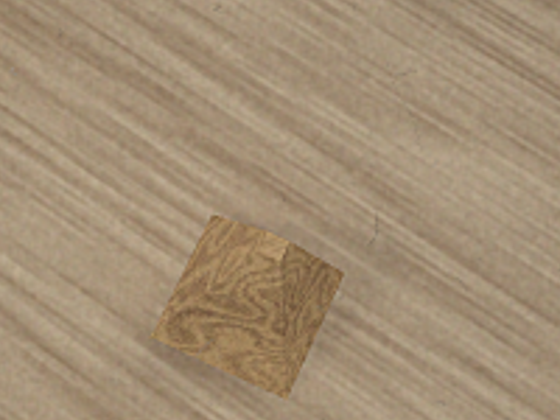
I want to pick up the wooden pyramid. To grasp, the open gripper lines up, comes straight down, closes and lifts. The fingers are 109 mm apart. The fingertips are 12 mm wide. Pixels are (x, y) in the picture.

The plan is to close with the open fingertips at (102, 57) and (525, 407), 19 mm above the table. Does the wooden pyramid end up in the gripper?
No
